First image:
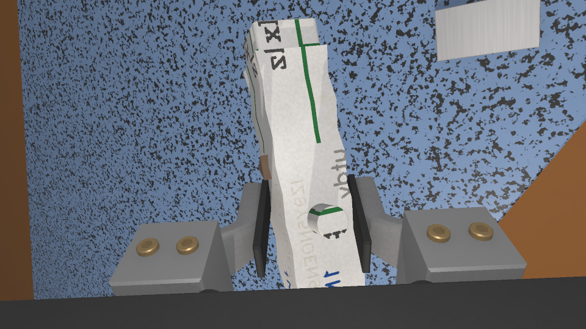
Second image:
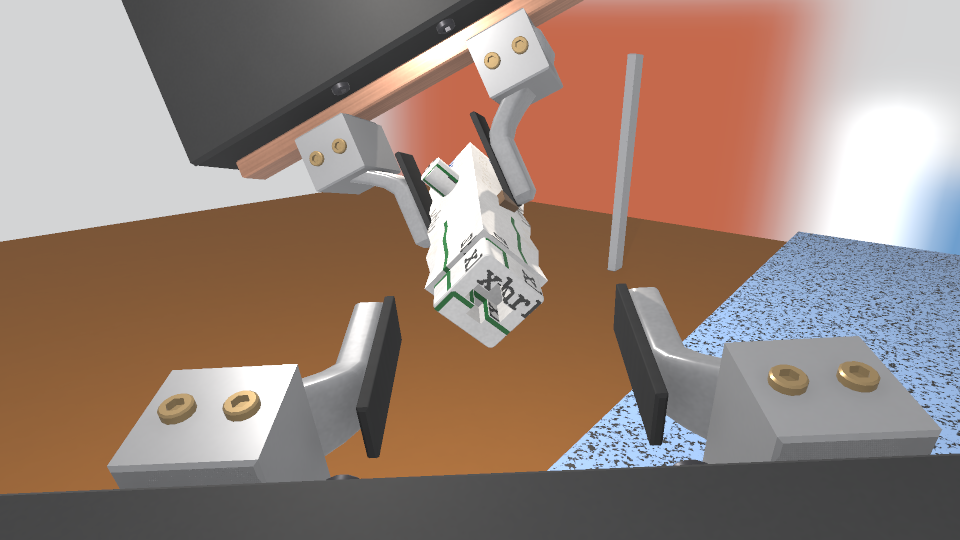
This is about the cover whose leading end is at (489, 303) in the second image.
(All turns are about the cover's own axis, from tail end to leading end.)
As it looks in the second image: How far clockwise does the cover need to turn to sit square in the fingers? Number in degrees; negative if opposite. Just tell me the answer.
19
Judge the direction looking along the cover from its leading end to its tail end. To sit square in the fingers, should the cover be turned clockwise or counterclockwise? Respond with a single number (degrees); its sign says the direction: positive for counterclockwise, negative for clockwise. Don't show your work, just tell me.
-19
